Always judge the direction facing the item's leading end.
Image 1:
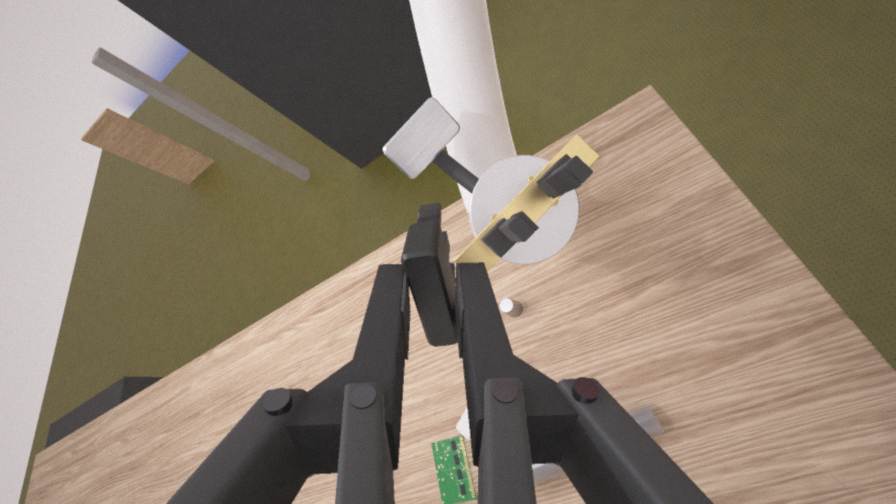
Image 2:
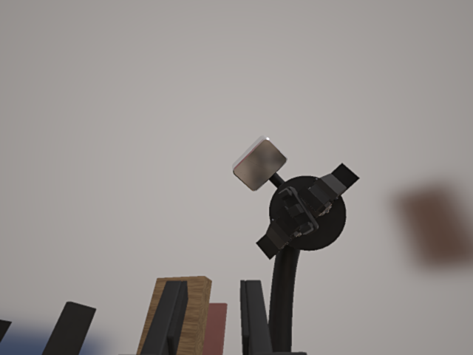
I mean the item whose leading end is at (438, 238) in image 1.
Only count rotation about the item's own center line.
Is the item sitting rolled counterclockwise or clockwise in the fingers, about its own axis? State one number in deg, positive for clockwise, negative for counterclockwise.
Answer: 12
